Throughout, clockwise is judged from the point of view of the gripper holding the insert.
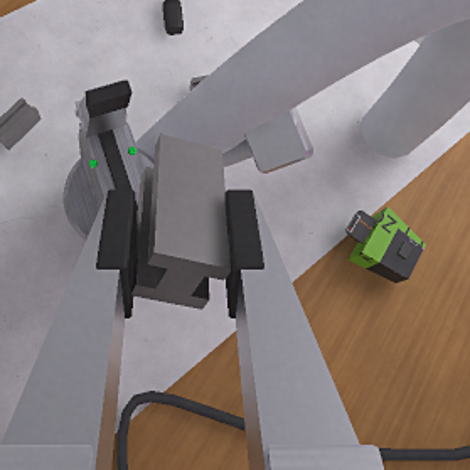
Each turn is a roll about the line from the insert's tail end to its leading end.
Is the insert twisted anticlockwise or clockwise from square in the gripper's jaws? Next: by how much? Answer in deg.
Clockwise, 20°
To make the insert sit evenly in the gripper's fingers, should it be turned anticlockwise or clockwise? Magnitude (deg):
Anticlockwise, 20°
